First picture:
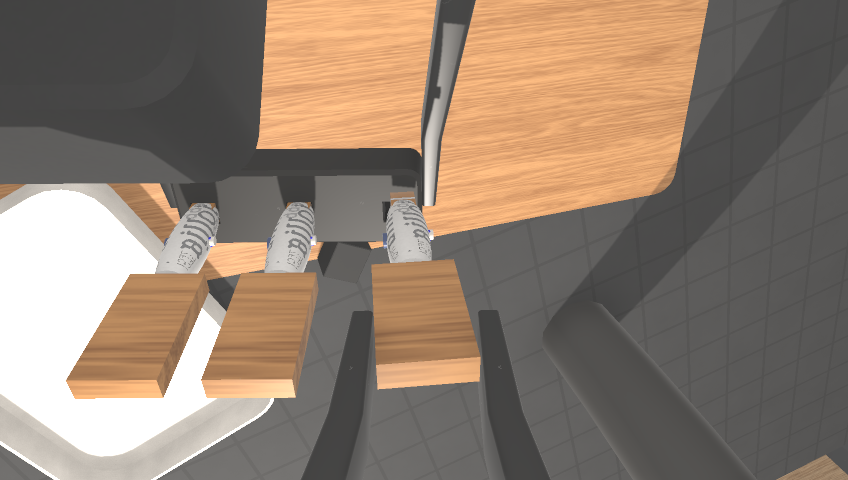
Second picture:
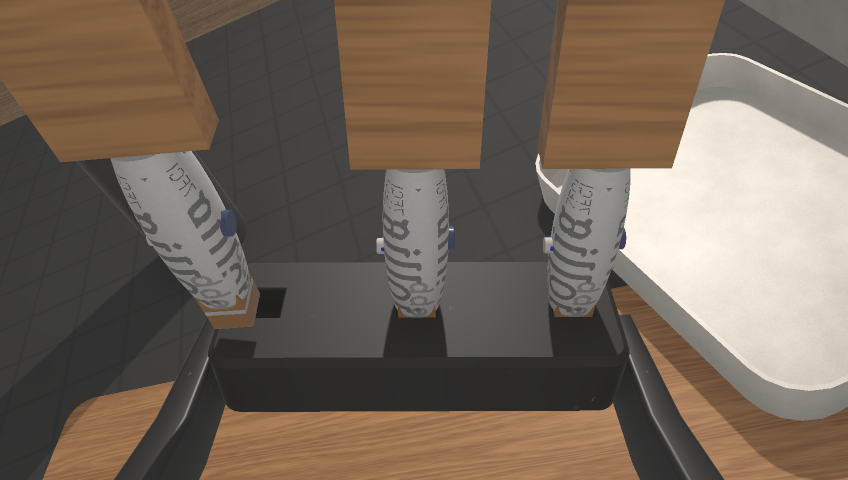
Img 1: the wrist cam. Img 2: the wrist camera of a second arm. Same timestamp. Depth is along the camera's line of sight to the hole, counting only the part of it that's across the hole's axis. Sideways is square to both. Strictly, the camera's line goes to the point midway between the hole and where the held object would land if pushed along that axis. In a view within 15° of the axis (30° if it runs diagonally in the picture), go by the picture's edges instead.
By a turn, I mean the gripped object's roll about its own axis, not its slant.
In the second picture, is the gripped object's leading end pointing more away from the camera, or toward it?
Away
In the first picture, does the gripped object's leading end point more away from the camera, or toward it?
Away
